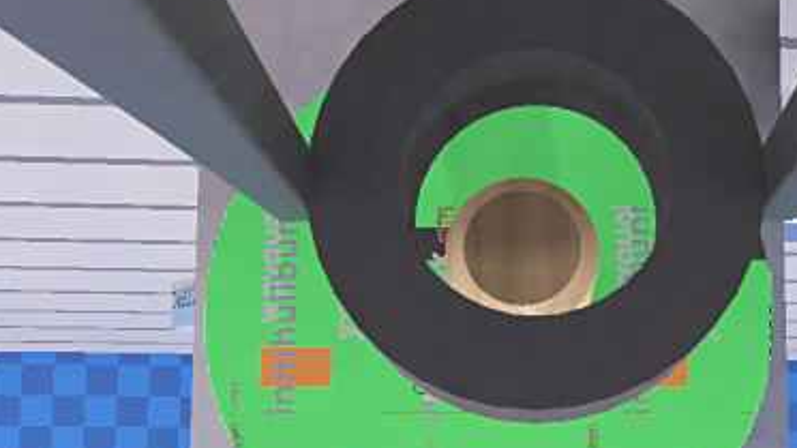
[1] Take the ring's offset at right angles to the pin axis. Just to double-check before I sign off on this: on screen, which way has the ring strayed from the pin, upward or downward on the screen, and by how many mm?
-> Upward, 1.4 mm

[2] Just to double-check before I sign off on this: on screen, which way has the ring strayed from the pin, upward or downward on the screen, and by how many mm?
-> Upward, 1.4 mm

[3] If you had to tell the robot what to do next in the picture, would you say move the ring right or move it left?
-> I'd say move it left.

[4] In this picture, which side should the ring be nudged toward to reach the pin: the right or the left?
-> It should be nudged toward the left.

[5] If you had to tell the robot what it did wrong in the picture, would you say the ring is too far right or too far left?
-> I'd say it's too far right.
